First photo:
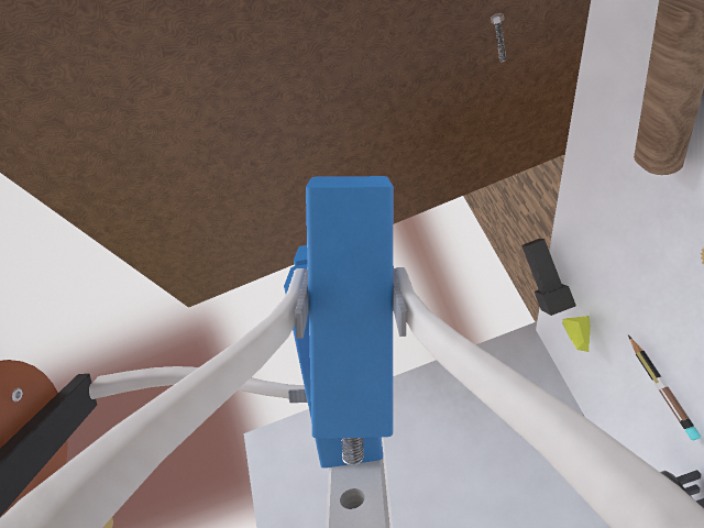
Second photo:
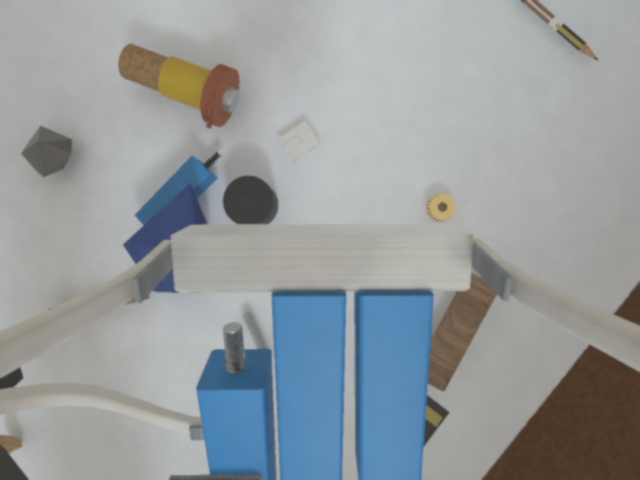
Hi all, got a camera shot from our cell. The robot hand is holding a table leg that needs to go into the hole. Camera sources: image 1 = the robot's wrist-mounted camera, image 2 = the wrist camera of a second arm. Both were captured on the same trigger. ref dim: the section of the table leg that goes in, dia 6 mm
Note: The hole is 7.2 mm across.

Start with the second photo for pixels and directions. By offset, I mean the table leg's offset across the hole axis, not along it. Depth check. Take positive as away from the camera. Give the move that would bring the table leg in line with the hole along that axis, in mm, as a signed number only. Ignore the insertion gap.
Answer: -2.3
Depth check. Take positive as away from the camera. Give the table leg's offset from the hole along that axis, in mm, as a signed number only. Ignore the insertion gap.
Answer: +2.3
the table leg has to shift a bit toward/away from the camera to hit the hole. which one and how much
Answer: toward, 2.3 mm
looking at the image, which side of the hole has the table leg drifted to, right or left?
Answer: right
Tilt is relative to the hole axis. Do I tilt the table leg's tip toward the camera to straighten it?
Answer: No.
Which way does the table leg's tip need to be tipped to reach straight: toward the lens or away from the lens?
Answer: Away from the lens, by 8°.
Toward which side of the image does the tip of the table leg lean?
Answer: Left
